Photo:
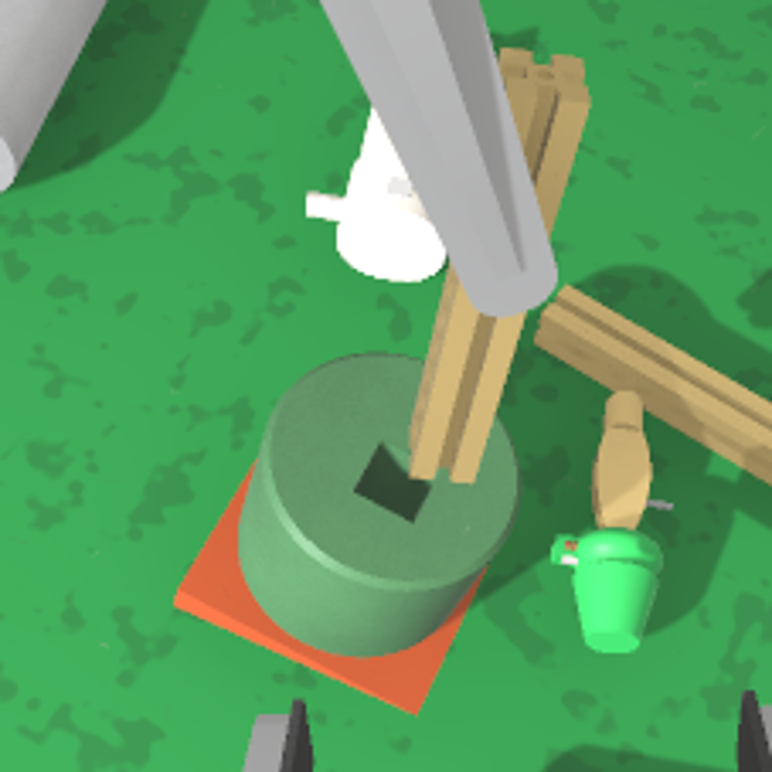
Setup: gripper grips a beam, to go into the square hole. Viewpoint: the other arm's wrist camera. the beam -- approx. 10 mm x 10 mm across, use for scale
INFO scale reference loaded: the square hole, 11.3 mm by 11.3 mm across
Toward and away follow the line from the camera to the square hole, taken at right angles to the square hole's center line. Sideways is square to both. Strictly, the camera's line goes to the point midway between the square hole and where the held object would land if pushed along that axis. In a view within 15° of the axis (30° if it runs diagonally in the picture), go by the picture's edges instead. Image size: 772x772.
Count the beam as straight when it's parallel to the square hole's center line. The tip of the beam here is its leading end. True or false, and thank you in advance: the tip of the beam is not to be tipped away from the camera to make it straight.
False

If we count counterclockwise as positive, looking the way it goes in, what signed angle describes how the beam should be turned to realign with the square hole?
-22°

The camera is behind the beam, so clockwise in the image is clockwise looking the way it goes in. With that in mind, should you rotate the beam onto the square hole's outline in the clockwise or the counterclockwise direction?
Rotate it in the clockwise direction.

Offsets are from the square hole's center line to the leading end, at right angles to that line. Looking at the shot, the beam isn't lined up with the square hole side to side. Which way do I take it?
Left

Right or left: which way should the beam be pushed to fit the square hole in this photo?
It should be pushed to the left.

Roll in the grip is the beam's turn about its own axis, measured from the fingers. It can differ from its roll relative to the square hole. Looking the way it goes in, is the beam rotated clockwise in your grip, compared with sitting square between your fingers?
Yes

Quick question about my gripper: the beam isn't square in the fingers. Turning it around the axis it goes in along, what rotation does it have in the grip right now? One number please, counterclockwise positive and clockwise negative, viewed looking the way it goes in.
-12°

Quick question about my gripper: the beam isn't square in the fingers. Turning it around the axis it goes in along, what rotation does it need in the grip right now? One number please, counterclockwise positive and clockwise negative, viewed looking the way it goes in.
12°

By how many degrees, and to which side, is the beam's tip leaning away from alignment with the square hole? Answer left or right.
10 degrees, right

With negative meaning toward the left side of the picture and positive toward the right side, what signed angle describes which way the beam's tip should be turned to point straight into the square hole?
-10°

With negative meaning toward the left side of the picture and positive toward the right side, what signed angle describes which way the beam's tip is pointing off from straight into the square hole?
+10°
